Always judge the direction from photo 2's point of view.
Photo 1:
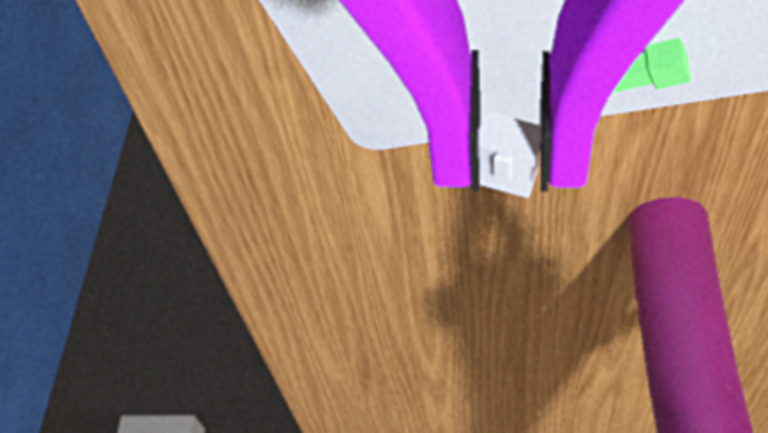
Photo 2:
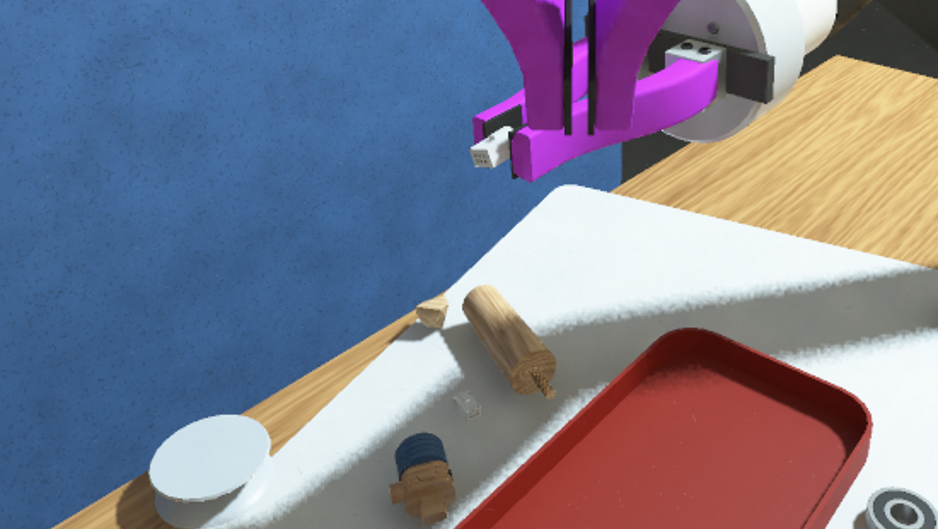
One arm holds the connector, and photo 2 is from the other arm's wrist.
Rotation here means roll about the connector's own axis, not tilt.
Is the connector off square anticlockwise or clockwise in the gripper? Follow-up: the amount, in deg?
17° anticlockwise
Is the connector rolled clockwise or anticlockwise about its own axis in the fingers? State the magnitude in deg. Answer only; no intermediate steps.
17° anticlockwise
